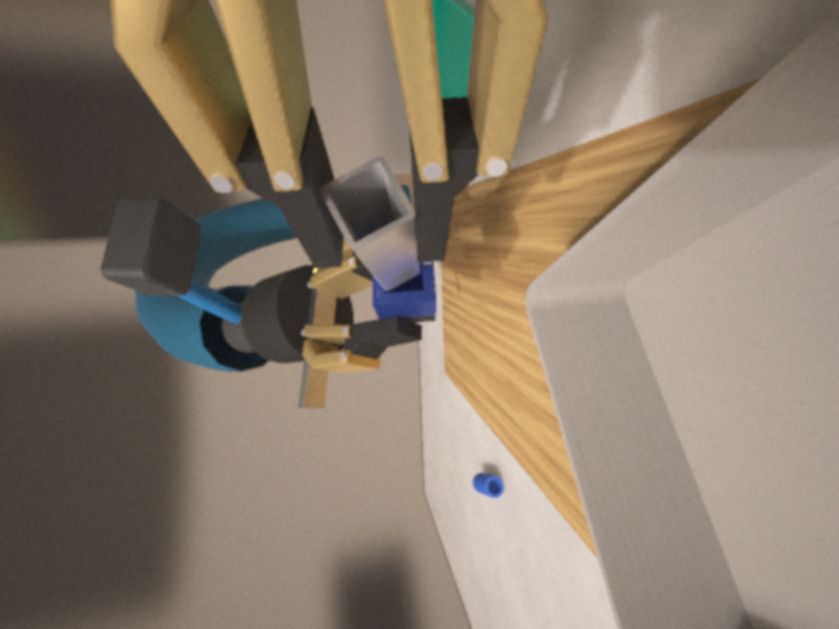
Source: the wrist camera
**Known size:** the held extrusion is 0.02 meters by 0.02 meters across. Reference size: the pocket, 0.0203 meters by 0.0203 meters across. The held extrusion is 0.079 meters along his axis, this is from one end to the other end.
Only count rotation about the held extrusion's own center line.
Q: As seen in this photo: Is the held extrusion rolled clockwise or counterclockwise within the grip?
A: counterclockwise
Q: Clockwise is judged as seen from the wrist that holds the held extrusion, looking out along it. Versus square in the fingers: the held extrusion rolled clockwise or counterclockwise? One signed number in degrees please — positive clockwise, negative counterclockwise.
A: -26
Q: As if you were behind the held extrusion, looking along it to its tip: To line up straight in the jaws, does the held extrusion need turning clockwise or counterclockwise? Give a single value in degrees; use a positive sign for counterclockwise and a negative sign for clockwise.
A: -26
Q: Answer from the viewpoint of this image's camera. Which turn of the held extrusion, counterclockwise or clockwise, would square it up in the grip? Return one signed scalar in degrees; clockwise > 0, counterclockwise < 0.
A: +26
